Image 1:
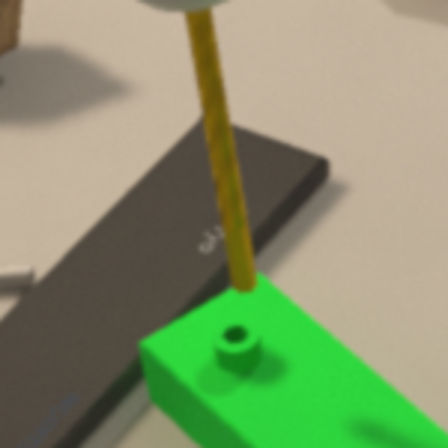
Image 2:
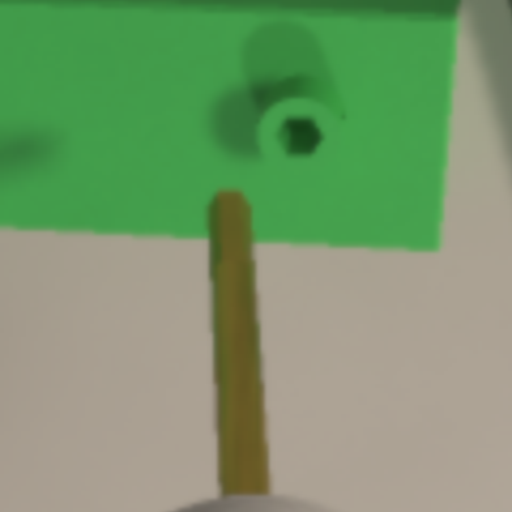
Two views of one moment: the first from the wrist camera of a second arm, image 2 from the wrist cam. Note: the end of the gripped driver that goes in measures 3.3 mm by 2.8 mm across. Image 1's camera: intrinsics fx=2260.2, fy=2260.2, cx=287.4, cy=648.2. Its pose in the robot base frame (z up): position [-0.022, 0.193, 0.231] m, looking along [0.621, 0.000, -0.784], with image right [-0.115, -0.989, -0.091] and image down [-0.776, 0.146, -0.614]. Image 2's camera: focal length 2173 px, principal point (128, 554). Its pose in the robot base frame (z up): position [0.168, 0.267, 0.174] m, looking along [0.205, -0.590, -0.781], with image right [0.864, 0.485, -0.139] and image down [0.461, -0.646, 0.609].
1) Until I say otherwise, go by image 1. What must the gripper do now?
Tilt the gripped driver's tail end 8 deg closer to the camera, pivoting on its tip. Move the gripped driver 2.2 mm left and 3.7 mm farther from the camera. Then guide it straight in.
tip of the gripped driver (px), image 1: (245, 287)
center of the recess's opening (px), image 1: (235, 334)
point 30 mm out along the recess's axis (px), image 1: (209, 159)
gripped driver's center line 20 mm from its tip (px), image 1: (222, 153)
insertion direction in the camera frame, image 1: [0.09, 0.61, 0.78]
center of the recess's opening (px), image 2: (299, 136)
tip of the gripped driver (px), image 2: (228, 204)
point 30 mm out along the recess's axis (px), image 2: (264, 340)
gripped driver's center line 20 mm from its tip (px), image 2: (237, 361)
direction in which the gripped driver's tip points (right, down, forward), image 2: [0.01, -0.65, 0.76]
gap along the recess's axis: 11.5 mm
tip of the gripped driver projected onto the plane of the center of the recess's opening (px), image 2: (244, 133)
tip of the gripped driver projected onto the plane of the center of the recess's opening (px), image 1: (254, 351)
